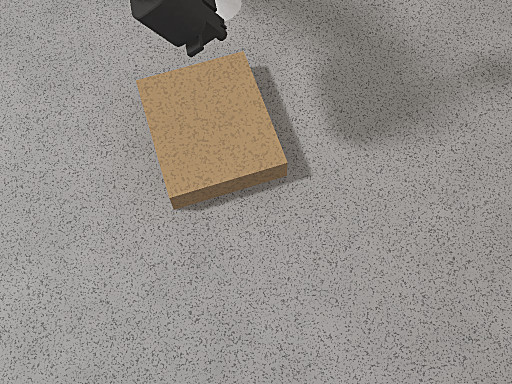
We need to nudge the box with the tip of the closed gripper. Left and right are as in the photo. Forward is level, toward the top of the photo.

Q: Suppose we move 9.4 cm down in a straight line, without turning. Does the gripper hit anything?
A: Yes
